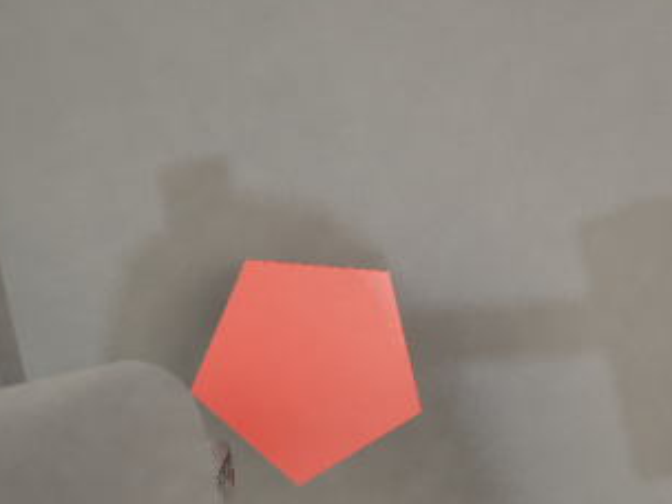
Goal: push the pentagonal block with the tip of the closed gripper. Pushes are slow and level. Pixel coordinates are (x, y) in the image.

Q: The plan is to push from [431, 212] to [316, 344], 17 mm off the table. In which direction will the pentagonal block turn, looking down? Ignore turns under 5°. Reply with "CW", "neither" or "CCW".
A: neither
